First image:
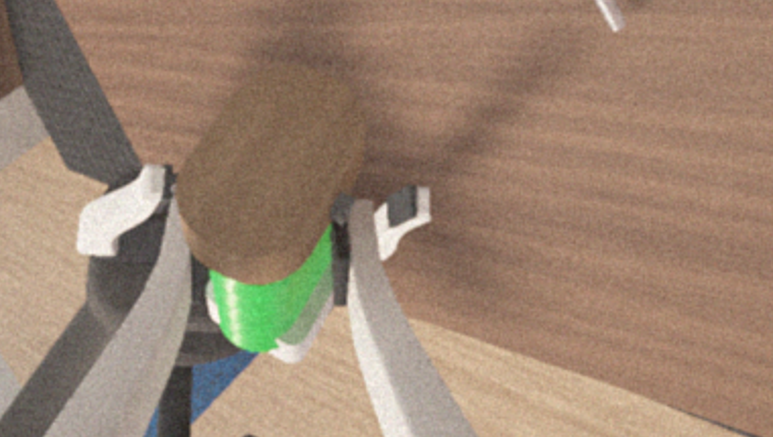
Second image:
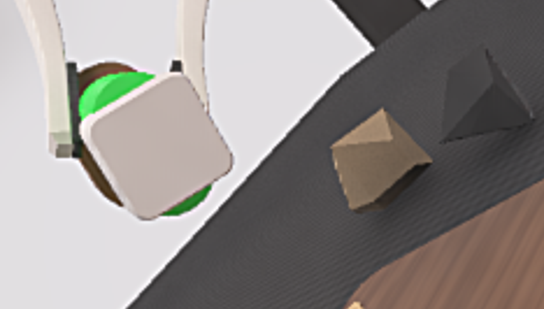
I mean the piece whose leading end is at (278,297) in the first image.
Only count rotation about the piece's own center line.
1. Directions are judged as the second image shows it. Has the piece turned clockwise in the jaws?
No
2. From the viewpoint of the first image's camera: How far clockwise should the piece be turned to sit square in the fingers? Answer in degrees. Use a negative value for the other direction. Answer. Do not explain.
-29
